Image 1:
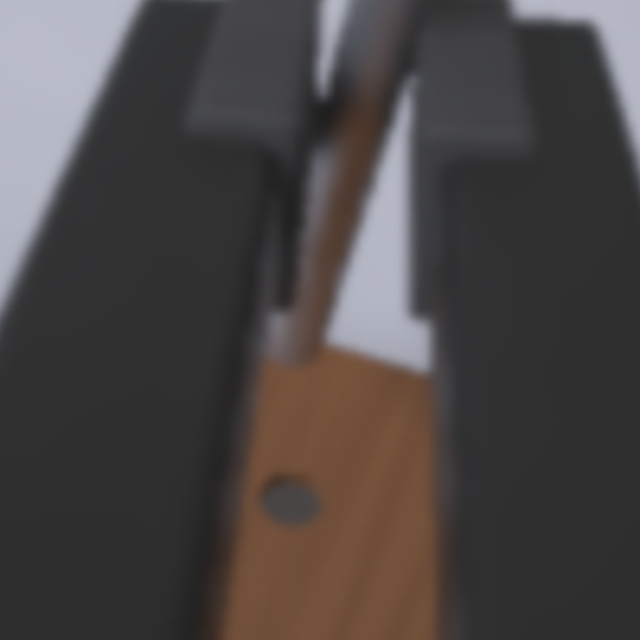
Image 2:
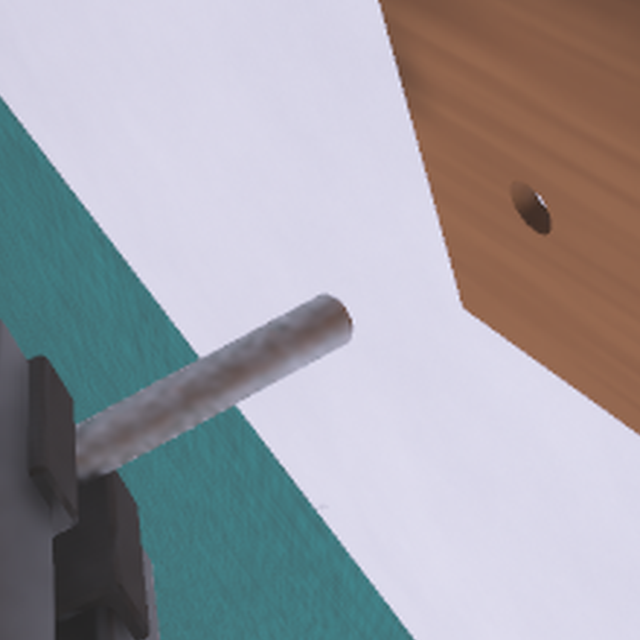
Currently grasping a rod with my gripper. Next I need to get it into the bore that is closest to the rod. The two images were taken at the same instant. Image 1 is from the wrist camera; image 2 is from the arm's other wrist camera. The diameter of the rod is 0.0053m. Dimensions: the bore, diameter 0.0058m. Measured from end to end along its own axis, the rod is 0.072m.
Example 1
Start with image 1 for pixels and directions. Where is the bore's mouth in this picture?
(291, 499)
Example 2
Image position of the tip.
(291, 344)
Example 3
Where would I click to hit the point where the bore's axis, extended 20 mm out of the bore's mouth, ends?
(298, 390)
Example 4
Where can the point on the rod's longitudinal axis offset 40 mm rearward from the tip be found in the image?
(383, 24)
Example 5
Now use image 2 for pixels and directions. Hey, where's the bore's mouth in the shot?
(530, 207)
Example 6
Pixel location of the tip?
(340, 315)
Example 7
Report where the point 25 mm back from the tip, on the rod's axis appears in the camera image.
(112, 438)
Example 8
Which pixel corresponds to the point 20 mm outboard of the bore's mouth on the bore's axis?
(354, 324)
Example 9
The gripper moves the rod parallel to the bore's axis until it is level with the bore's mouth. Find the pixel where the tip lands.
(503, 207)
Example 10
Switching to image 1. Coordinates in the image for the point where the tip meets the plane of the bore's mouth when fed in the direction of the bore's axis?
(285, 451)
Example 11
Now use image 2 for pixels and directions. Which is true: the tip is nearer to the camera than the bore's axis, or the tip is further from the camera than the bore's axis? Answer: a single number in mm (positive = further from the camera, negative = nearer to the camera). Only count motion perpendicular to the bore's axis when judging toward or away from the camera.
4.9
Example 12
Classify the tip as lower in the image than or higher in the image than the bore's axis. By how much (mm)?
higher, 1.4 mm
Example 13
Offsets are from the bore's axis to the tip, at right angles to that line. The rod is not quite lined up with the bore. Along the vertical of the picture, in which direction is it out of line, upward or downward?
Upward
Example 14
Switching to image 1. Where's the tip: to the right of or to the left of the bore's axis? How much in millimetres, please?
left, 0.9 mm
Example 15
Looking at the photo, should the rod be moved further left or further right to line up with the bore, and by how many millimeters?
Further right, 0.9 mm
